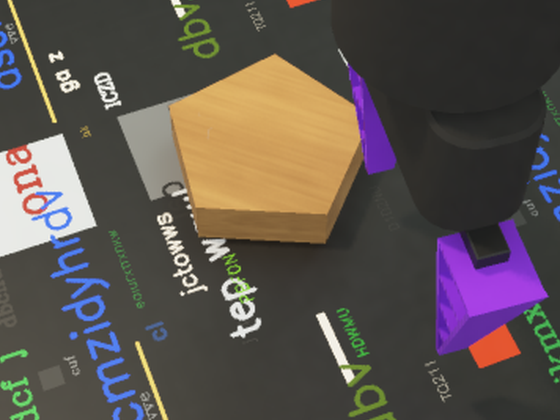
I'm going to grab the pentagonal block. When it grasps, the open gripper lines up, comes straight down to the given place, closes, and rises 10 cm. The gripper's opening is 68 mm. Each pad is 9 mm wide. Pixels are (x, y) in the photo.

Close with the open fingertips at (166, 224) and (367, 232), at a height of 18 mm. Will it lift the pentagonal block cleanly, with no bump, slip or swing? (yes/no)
no
